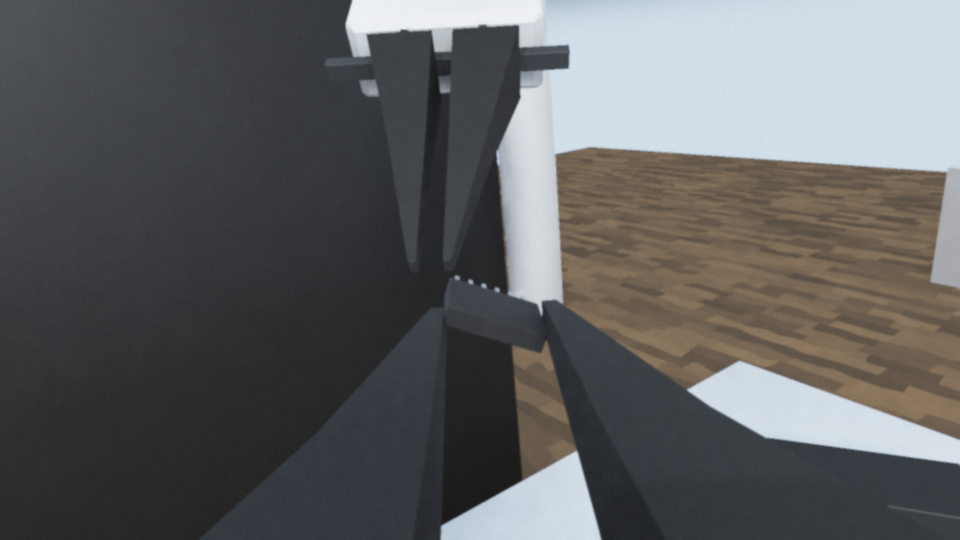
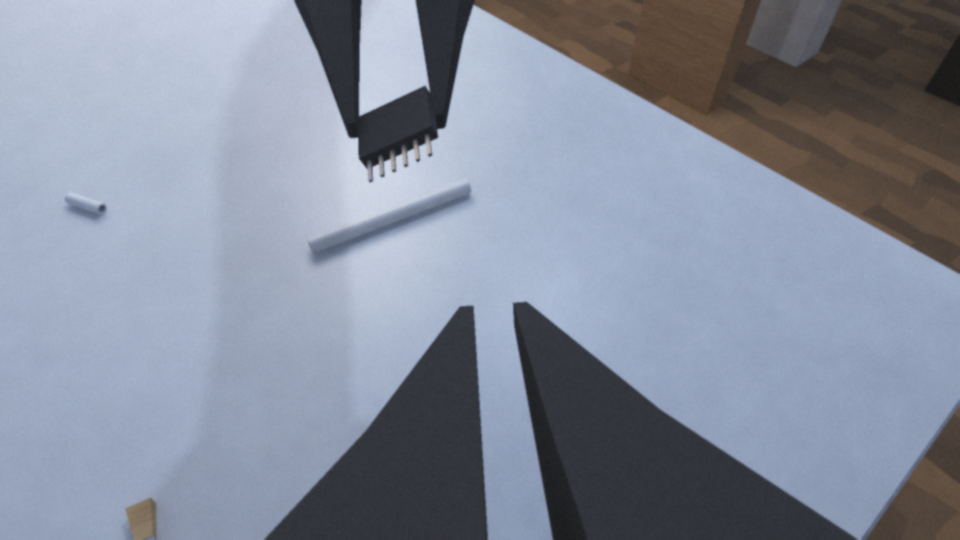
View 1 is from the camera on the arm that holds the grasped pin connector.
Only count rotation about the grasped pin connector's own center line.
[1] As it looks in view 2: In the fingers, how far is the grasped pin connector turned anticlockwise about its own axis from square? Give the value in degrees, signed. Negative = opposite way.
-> 22
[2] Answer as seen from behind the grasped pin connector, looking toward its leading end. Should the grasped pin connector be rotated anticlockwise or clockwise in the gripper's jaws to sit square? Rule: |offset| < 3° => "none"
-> Anticlockwise
